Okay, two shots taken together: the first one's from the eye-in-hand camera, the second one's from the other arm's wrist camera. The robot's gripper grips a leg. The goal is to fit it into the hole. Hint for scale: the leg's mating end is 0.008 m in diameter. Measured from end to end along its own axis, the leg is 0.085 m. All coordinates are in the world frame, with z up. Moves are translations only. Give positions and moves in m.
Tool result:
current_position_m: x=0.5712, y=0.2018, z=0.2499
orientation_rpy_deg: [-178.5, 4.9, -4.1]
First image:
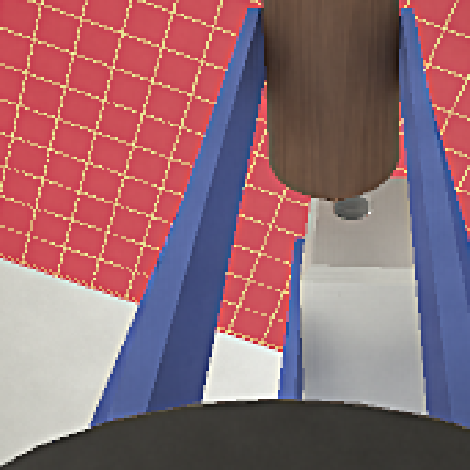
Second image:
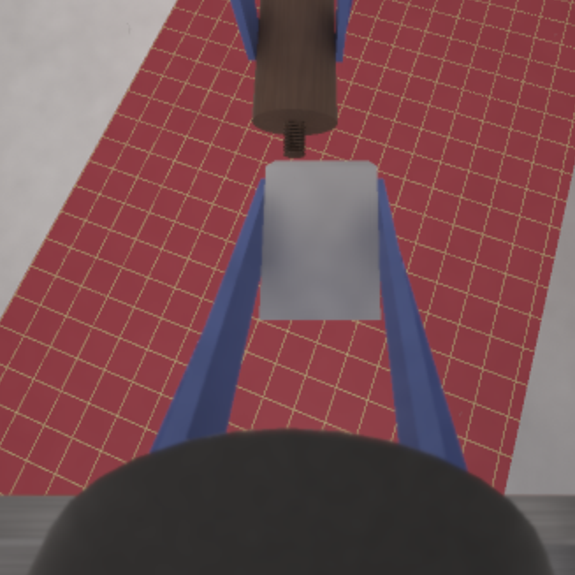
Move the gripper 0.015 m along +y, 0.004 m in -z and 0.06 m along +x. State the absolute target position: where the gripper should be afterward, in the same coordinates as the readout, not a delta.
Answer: x=0.6312, y=0.2168, z=0.2459
